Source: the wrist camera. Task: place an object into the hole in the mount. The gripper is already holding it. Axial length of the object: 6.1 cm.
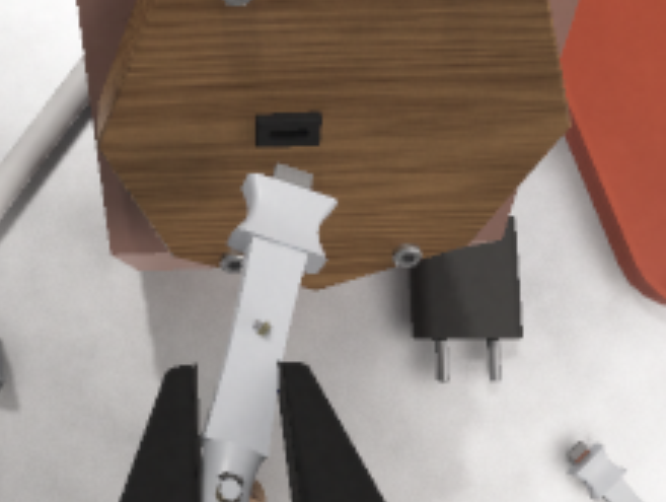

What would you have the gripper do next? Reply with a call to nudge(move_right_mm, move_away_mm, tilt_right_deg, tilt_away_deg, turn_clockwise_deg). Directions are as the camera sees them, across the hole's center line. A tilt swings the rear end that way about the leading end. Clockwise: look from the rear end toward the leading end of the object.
nudge(0.3, 1.4, 18, -10, -15)
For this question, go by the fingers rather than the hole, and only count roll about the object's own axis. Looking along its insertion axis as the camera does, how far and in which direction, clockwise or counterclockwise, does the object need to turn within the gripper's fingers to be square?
It needs to turn 13° counterclockwise in the fingers.
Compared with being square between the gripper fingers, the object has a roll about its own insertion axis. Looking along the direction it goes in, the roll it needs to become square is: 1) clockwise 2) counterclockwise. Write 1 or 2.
2
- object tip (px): (294, 170)
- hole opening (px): (289, 134)
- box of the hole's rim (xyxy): [269, 129, 308, 139]
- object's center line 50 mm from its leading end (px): (233, 444)
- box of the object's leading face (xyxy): [274, 162, 313, 178]
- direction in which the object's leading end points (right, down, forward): [0.25, -0.80, 0.55]
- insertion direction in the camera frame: [-0.02, -0.67, 0.74]
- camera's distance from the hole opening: 15.8 cm
